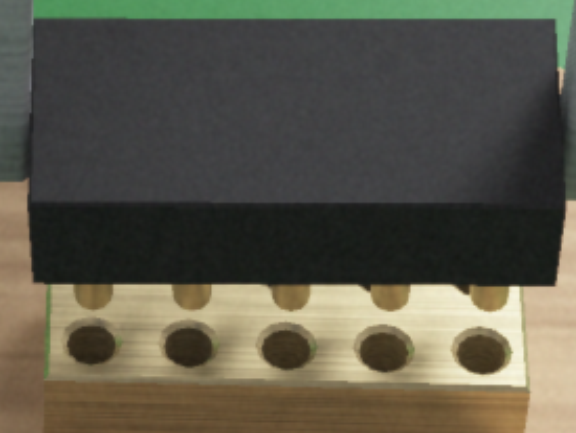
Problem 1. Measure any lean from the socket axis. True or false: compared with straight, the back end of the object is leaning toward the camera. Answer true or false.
true
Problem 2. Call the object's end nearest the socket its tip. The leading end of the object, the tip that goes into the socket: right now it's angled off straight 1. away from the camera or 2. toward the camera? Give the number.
1
